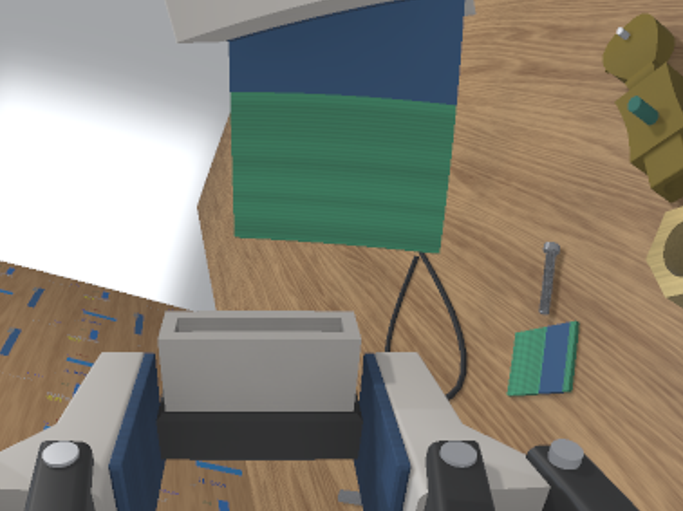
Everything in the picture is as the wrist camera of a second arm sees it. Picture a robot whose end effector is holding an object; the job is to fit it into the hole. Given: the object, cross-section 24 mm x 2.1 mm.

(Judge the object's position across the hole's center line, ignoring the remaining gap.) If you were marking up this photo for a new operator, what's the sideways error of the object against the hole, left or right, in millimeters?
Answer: Right, 10 mm
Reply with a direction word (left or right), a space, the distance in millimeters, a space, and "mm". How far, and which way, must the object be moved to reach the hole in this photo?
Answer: left 10 mm
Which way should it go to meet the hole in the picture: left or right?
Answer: Left
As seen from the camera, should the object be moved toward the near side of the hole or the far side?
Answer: far
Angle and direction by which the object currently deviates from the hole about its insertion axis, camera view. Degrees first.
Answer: 11° clockwise
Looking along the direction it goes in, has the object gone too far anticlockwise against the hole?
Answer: No
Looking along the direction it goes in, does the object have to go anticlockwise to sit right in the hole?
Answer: Yes
